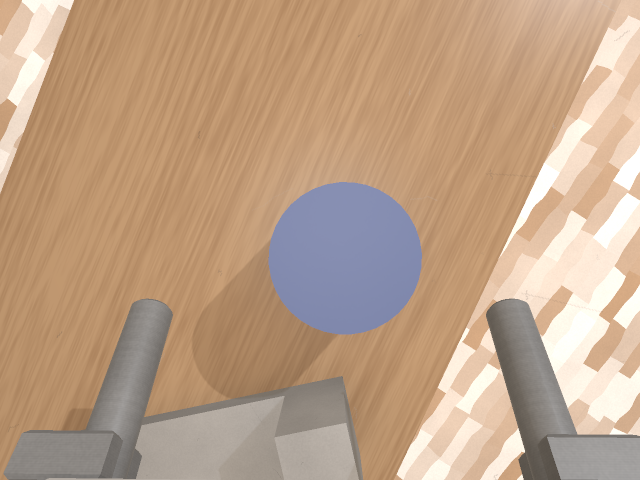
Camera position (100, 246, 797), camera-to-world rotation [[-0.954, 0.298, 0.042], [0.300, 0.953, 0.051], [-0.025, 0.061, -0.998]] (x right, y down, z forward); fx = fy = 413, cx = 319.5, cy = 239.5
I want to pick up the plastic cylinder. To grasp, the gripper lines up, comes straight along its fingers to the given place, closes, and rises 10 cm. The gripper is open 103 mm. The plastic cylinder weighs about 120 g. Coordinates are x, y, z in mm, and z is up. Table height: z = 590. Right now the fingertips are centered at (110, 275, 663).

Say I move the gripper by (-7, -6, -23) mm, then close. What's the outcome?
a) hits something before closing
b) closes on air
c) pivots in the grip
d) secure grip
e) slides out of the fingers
d

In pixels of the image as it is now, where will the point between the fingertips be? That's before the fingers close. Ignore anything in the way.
(340, 274)
